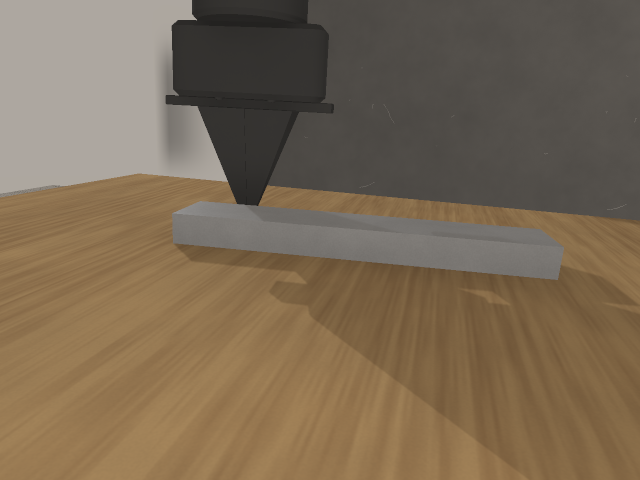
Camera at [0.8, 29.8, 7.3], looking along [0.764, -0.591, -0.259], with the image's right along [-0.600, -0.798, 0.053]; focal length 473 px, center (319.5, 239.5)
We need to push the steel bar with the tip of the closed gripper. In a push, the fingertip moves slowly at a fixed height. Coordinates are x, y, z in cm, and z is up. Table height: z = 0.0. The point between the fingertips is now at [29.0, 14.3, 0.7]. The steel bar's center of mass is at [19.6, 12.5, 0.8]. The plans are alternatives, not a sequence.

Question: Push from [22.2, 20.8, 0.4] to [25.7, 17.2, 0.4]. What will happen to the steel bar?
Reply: It slides, and turns clockwise by about 15° (seen from above).

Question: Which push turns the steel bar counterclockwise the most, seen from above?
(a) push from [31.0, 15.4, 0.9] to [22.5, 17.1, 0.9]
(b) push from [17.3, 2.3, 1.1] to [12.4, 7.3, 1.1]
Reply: (a)

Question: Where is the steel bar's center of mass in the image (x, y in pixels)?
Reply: [359, 236]

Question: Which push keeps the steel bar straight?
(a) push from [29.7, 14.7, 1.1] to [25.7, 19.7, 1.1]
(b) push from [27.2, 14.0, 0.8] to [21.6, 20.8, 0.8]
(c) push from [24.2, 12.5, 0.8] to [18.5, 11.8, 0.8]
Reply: (c)
